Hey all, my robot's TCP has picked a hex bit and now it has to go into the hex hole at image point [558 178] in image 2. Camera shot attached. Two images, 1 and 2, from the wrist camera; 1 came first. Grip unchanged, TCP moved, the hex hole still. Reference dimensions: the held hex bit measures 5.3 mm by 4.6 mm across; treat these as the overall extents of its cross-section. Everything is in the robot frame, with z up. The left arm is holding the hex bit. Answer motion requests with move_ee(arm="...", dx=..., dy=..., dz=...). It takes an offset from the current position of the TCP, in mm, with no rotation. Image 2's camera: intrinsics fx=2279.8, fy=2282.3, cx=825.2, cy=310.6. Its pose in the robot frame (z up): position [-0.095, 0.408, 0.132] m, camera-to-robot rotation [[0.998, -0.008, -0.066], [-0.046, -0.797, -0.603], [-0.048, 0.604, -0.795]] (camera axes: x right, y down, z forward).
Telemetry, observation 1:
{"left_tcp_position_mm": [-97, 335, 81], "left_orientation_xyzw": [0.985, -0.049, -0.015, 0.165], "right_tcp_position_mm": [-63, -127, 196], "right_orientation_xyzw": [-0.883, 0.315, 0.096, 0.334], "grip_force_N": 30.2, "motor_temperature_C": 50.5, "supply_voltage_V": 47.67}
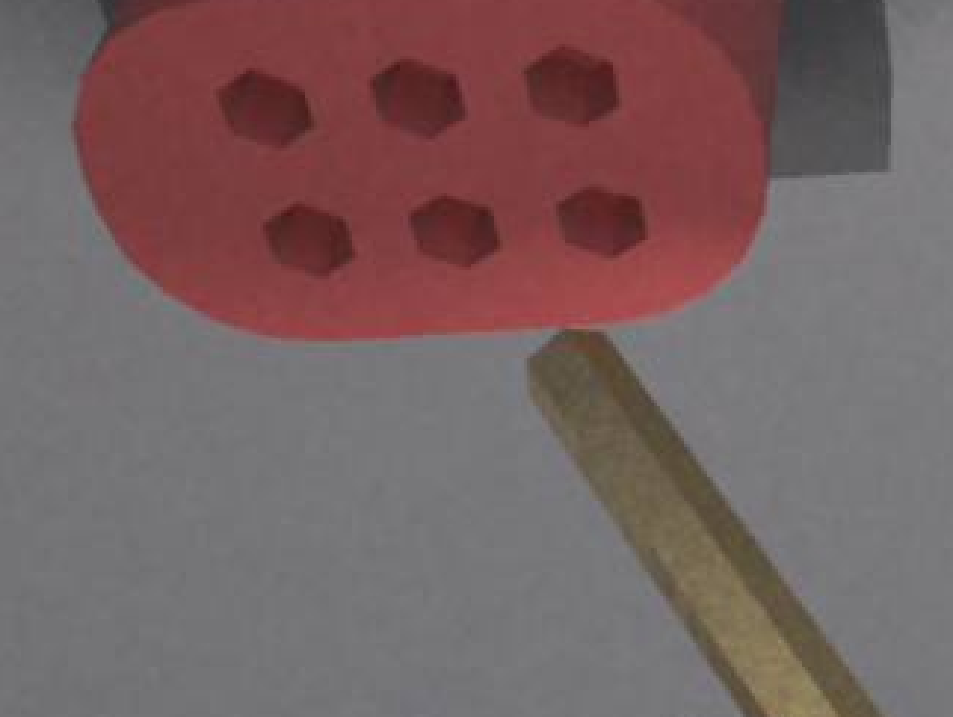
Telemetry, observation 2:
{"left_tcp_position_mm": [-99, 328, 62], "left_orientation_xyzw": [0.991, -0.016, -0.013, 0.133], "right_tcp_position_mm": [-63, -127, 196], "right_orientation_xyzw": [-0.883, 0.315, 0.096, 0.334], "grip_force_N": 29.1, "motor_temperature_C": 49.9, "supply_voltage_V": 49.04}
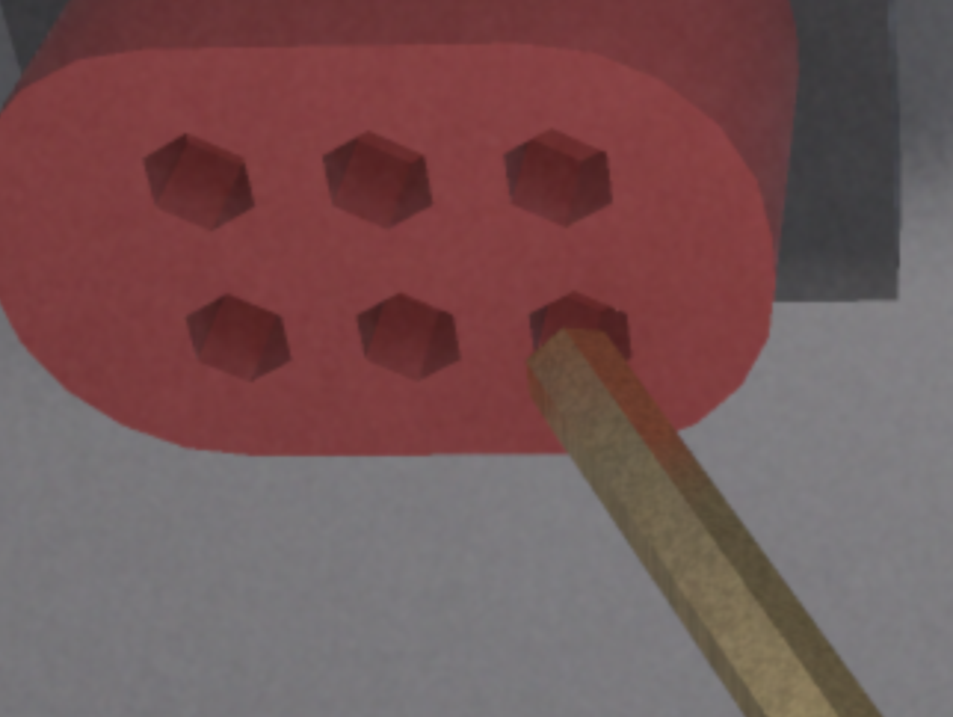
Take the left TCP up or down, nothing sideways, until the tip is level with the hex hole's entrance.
move_ee(arm="left", dx=0, dy=0, dz=-2)
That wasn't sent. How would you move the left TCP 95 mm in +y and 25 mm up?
move_ee(arm="left", dx=0, dy=95, dz=25)
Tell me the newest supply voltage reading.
49.04 V
